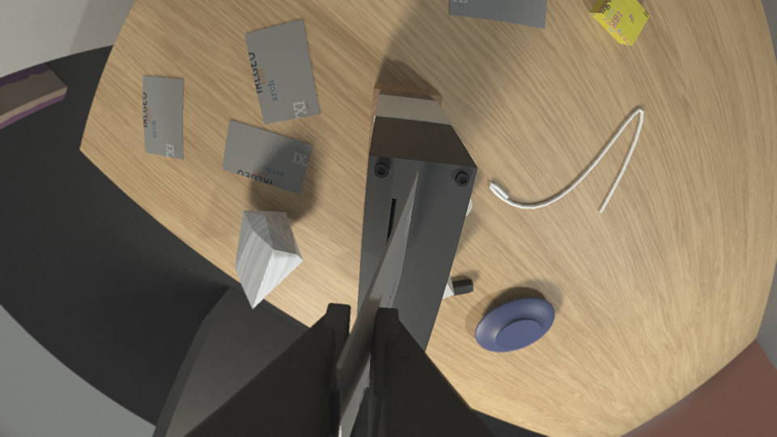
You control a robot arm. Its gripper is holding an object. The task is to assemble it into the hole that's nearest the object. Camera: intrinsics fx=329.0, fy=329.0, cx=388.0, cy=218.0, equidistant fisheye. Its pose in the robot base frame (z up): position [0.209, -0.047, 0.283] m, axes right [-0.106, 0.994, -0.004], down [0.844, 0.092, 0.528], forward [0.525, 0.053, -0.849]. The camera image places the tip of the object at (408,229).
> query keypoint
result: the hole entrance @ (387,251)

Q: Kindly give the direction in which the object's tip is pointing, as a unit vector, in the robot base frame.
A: [-0.01, 0.22, -0.98]

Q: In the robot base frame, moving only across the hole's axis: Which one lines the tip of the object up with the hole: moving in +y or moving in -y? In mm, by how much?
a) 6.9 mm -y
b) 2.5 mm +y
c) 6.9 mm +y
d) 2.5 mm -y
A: a

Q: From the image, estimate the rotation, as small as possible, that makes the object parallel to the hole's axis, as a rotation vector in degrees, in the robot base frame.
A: [-13, 0, 0]

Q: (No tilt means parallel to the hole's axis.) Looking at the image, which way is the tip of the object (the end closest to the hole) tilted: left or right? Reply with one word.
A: right

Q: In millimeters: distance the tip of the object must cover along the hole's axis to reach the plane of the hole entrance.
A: 6.4 mm

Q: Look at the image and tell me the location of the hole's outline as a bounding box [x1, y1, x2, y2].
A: [380, 200, 396, 292]

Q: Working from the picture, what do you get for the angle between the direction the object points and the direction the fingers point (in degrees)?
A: 22°

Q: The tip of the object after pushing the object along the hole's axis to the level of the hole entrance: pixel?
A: (407,221)

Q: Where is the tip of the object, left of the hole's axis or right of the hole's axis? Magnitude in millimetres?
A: Right, 9.3 mm

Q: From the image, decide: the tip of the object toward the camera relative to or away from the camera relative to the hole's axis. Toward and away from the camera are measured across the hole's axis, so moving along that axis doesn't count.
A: Toward

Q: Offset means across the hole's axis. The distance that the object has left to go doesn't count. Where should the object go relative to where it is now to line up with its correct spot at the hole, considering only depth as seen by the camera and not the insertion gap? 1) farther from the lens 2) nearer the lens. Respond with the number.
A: 1

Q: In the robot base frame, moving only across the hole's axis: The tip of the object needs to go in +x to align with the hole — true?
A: Yes

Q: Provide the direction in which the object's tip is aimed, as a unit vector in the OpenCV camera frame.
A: [0.22, -0.50, 0.84]

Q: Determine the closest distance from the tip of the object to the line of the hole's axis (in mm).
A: 18.6 mm
